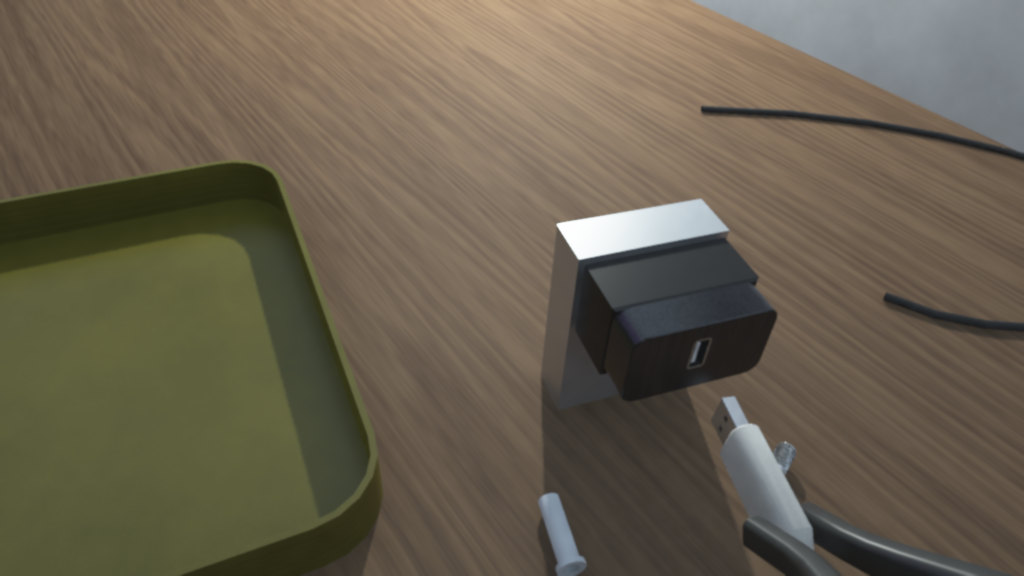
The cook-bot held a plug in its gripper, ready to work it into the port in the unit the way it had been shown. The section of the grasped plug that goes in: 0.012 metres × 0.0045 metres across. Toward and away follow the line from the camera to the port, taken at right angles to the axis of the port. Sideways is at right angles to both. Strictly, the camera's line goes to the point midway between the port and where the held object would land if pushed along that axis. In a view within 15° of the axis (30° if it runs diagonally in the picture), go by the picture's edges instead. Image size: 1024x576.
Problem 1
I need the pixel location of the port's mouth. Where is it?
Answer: (699, 353)
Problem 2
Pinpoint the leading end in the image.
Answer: (722, 408)
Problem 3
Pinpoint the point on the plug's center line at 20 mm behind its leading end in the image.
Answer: (749, 462)
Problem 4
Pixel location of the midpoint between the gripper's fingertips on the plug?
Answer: (774, 521)
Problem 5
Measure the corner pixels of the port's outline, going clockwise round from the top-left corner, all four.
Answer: (696, 342), (710, 338), (701, 364), (688, 367)
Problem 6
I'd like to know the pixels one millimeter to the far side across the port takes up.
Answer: 1.6
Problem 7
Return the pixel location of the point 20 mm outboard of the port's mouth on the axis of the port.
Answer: (730, 397)
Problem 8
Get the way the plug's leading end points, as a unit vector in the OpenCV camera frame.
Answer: [-0.21, -0.70, 0.68]
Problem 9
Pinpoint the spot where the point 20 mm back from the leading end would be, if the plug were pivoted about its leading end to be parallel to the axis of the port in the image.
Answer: (757, 459)
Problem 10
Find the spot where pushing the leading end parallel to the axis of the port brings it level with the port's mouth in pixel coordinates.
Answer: (687, 357)
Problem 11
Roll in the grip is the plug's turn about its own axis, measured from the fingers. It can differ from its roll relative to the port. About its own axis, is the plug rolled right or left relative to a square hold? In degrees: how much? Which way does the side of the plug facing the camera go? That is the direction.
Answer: 2° left
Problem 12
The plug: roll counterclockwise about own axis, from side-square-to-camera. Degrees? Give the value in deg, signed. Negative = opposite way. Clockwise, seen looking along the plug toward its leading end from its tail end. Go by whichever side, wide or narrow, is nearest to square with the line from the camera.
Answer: -32
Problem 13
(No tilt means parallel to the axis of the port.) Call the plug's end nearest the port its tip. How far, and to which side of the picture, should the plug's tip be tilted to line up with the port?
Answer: 7° to the left
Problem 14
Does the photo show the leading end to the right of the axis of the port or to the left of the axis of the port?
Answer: left
